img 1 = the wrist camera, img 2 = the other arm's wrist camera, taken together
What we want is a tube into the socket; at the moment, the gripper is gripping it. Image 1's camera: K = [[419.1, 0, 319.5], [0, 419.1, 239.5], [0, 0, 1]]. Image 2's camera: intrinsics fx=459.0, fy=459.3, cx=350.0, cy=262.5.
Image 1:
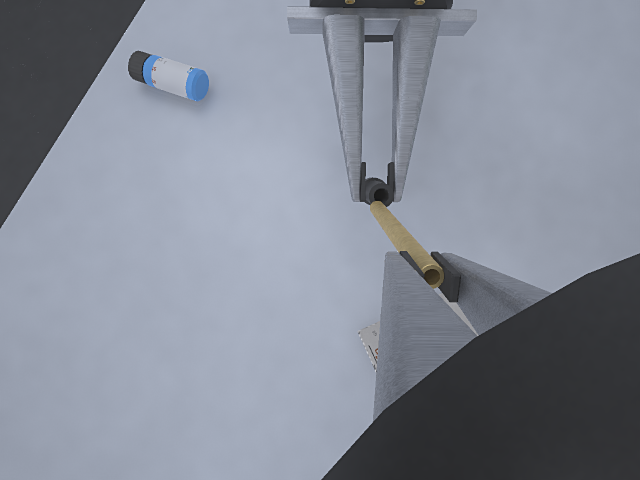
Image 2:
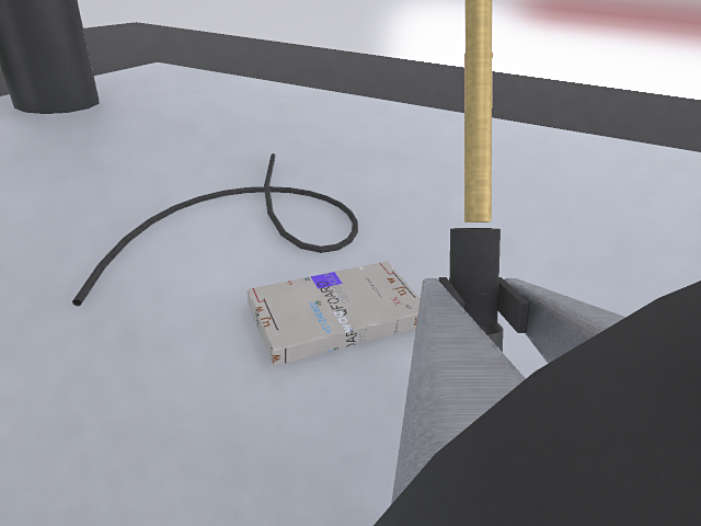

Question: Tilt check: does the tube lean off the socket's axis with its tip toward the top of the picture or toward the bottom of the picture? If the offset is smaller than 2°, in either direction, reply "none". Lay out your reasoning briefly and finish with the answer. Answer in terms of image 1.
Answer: Tip at x=376, y=207
50 mm back along its center line: x=396, y=232
If it were straight, that would be at x=396, y=223
The difference has a component of 9.2 px toward the bottom of the picture
At about 2.59 px/mm, that's 9.2 / 2.59 = 3.6 mm
Its back end leans asin(3.6 / 50) = 4° that way, so its tip points toward the top of the picture
Answer: Up
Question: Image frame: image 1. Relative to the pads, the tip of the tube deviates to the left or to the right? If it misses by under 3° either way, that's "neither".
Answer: neither
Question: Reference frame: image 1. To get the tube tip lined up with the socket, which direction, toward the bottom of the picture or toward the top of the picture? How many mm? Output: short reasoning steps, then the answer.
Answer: Tip at x=376, y=207, socket at x=381, y=195
Gap along the axis ≈ 1.6 mm
Pushed straight in, it lands at x=376, y=207
Its miss has a component of 11.6 px toward the bottom of the picture
Scale that way ≈ 2.0 px/mm
Offset = 11.6 / 2.0 = 5.8 mm
Answer: 5.8 mm up
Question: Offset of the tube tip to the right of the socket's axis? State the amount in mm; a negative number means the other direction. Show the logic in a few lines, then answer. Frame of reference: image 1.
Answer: Tip at x=376, y=207, socket at x=381, y=195
Gap along the axis ≈ 1.6 mm
Pushed straight in, it lands at x=376, y=207
Its miss has a component of 4.6 px to the left
Scale that way ≈ 2.0 px/mm
Offset = 4.6 / 2.0 = 2.3 mm
Answer: -2.3
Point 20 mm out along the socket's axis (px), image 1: x=388, y=199
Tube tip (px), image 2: x=477, y=222
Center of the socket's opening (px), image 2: x=475, y=228
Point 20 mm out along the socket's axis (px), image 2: x=477, y=150
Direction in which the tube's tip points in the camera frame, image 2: [0.01, 1.00, 0.05]
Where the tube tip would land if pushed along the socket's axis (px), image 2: x=477, y=227
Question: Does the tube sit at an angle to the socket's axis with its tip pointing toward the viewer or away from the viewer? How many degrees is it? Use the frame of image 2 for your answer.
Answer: 4° toward
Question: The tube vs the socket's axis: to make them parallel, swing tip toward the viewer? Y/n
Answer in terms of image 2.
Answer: No
